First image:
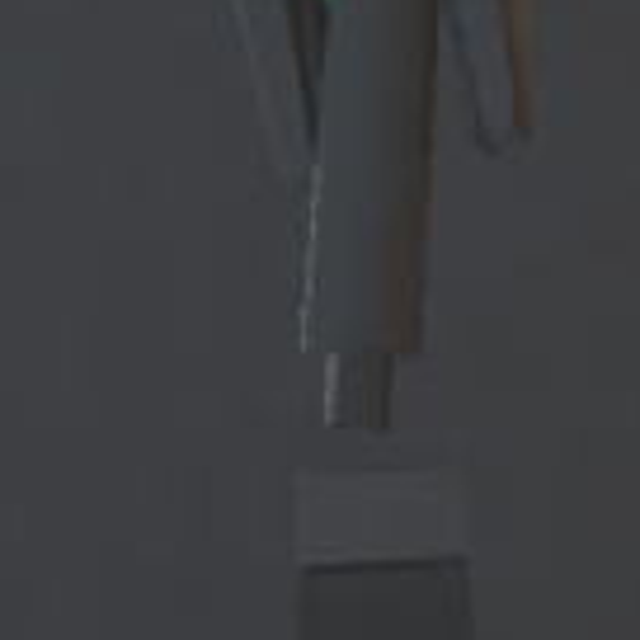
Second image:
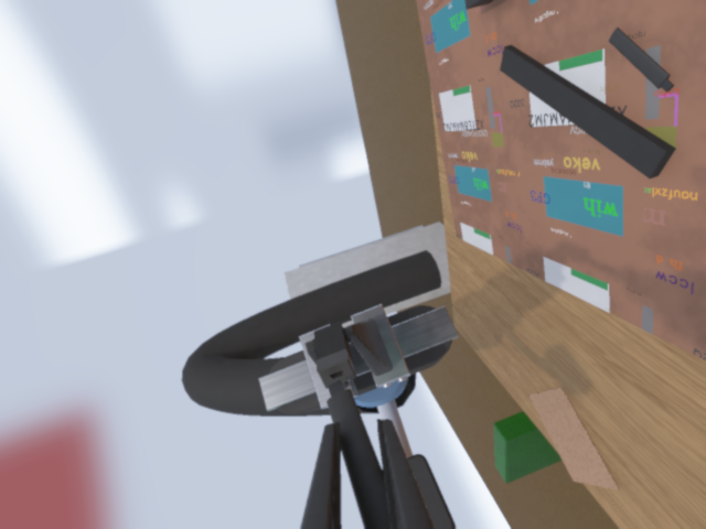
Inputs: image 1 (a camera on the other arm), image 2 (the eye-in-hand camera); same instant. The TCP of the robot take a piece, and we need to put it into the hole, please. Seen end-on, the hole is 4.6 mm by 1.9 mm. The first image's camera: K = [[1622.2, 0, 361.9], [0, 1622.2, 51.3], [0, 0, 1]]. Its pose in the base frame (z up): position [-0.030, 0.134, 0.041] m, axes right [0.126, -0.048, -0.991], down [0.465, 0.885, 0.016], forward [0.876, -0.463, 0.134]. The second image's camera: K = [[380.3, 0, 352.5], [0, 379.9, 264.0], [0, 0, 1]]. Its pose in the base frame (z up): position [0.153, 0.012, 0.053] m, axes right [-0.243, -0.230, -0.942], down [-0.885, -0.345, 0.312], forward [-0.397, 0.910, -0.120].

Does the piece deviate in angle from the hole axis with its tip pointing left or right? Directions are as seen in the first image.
Left
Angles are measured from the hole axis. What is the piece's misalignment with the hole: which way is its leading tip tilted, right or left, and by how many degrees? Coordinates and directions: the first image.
Left, 6.8 degrees
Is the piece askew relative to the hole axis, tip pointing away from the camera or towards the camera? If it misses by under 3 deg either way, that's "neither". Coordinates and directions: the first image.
Away
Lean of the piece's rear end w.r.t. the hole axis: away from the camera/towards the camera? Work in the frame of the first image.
Towards
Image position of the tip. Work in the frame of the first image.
(356, 427)
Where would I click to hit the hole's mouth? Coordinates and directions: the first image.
(378, 480)
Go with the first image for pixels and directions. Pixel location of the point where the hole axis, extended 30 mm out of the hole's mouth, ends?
(355, 71)
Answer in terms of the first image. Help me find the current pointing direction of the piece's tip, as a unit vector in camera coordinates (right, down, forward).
[-0.07, 0.92, -0.38]
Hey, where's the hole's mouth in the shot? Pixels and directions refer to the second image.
(336, 374)
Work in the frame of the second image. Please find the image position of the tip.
(334, 384)
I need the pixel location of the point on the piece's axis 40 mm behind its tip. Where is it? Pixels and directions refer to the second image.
(378, 511)
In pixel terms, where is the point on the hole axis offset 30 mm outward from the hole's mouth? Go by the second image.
(348, 454)
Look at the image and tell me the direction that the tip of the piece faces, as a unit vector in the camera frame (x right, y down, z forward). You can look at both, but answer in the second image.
[-0.28, -0.41, 0.87]
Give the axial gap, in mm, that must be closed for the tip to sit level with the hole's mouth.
3.4 mm
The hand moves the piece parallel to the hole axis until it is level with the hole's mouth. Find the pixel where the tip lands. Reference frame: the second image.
(333, 377)
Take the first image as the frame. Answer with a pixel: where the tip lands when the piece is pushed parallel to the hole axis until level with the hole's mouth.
(359, 479)
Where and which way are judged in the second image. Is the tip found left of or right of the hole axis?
Left
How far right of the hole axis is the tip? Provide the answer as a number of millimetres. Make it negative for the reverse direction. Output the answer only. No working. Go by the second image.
-1.1
